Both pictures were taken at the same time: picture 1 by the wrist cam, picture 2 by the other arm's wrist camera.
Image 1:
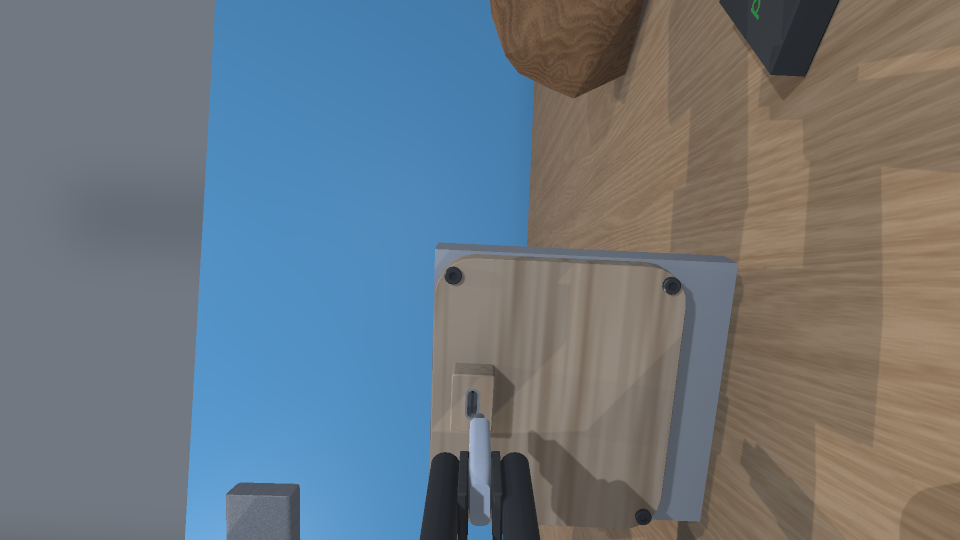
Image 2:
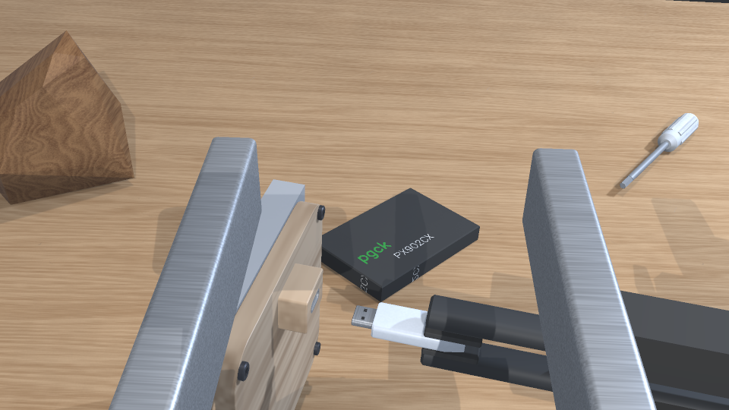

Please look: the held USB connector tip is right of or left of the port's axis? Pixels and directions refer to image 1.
Right

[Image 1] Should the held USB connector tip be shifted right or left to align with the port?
Left

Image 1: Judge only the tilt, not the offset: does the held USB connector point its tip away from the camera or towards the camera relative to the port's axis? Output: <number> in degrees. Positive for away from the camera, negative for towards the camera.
0
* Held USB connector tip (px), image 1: [479, 426]
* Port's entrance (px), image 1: [472, 404]
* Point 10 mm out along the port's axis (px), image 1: [471, 419]
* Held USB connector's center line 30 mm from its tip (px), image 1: [479, 487]
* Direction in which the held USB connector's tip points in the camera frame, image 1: [0.00, -0.22, 0.98]
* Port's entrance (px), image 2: [315, 300]
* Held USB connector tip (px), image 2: [353, 315]
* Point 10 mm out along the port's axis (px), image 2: [345, 306]
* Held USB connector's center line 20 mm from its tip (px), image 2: [415, 327]
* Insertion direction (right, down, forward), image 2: [-0.97, -0.17, 0.15]
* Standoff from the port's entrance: 13.1 mm
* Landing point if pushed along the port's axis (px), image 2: [314, 307]
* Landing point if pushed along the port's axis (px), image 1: [480, 405]
